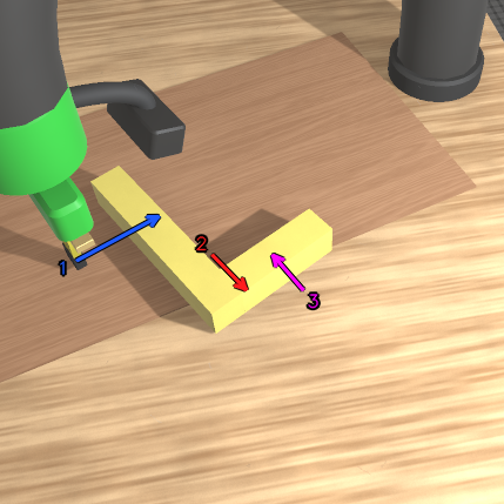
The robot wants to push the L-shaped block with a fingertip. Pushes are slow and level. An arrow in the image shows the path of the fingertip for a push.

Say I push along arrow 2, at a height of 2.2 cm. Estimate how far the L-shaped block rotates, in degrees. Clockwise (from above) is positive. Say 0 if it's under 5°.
0
